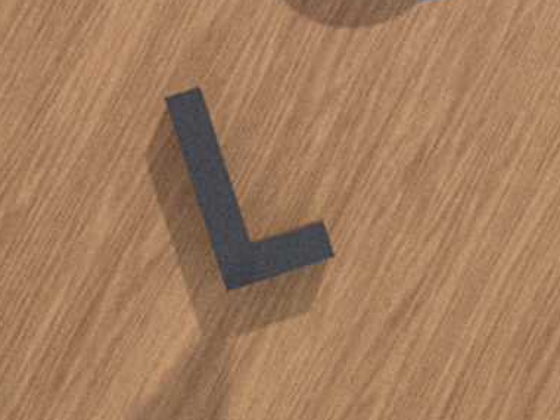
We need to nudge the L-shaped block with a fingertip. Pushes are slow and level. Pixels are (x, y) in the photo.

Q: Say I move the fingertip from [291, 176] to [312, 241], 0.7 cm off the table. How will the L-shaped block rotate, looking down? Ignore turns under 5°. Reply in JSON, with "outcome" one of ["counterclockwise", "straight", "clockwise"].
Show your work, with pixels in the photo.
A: In the photo, it goes mostly down.
The center of mass is at [235, 204].
The push's line passes right of the center of mass.
Pushing down, right of the center of mass, turns it clockwise.
Answer: {"outcome": "clockwise"}
